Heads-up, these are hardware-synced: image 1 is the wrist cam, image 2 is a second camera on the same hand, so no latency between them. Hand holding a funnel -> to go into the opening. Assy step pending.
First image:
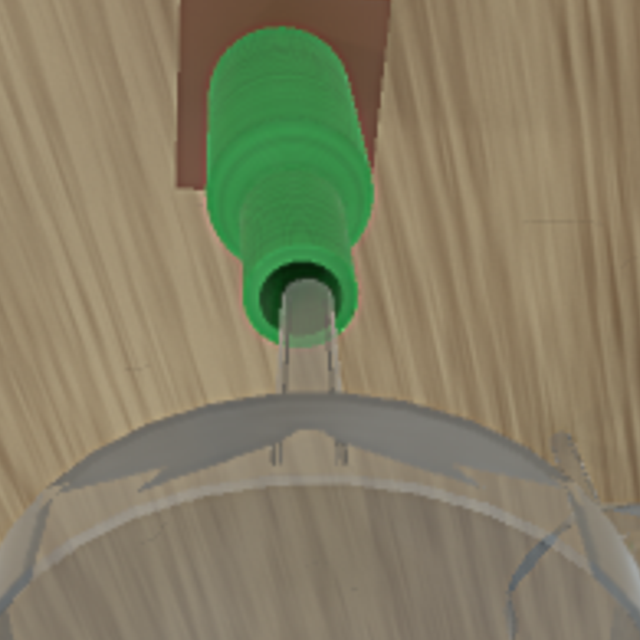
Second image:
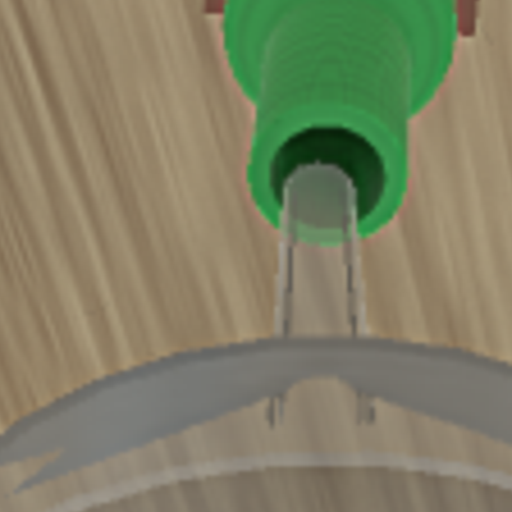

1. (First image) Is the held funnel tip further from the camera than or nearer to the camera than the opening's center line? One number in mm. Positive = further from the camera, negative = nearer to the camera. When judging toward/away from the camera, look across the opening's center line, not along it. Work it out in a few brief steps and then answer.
The first image: tip at [307, 301], opening at [301, 299]
The second image: tip at [318, 194], opening at [327, 177]
Let g be the gap along the axis, d the offset away from the first image's camera, and s the offset to the right in the first image
s ≈ 0.8 mm
In the first image it looks 0.4 mm out along the axis: 0.45 g + 0.89 d = 0.4
In the second image it looks 1.6 mm out along the axis: 0.46 g - 0.87 d + 0.15 s = 1.6
Solving: g = 2.1 mm, d = -0.6 mm
Answer: -0.6
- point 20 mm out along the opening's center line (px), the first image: [309, 380]
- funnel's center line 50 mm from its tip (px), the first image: [310, 552]
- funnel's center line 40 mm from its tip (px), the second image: [321, 458]
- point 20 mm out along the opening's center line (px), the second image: [318, 292]
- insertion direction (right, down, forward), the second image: [0.05, -0.55, 0.83]
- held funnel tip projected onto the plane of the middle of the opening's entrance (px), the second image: [319, 184]
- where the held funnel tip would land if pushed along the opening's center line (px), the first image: [306, 294]
